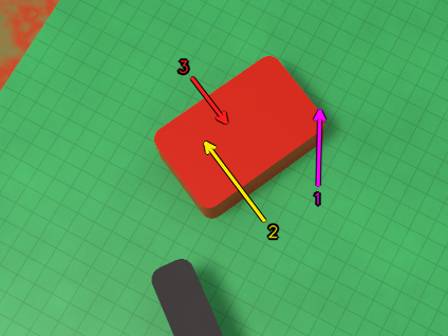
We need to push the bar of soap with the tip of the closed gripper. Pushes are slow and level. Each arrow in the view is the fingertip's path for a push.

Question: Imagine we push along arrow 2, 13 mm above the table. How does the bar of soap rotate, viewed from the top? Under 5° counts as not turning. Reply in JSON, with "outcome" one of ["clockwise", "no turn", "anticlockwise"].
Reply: {"outcome": "clockwise"}
